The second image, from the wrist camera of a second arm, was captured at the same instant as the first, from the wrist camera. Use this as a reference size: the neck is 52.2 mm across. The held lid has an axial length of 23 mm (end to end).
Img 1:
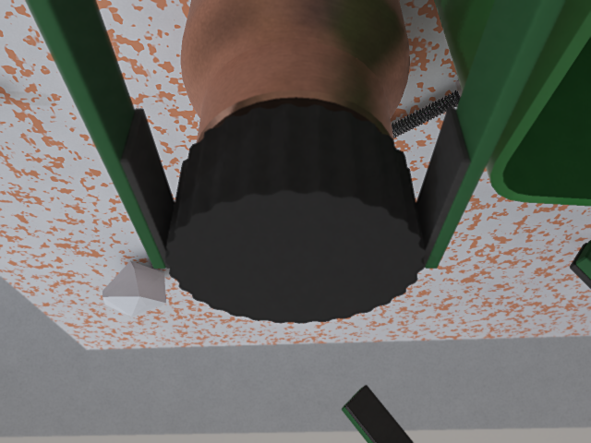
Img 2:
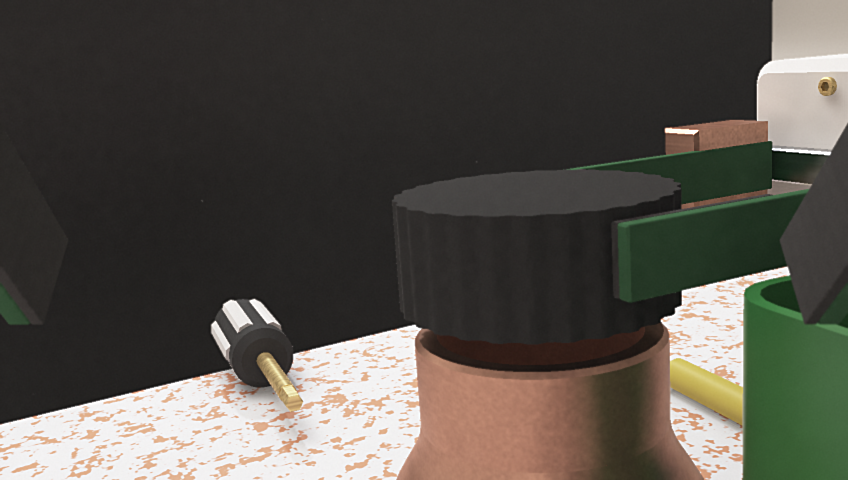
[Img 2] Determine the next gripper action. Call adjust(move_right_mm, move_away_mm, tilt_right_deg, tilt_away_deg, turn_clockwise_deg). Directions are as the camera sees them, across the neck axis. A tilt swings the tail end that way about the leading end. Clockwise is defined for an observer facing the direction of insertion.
adjust(-0.1, 0.0, 0, 0, 0)
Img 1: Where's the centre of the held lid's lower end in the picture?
(295, 192)
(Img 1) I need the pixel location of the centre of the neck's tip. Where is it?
(295, 173)
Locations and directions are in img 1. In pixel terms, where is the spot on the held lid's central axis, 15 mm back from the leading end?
(295, 242)
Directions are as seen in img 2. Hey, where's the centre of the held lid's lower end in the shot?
(538, 298)
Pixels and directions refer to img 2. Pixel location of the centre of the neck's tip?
(539, 328)
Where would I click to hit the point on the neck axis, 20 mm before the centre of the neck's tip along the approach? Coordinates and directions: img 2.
(534, 234)
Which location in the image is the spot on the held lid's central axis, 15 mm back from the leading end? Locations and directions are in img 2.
(535, 227)
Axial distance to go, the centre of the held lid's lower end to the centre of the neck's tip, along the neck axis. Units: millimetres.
6.4 mm
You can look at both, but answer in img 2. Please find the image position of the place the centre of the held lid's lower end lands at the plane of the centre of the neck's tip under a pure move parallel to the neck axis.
(539, 328)
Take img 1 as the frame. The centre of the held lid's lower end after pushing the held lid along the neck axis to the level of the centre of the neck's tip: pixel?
(295, 173)
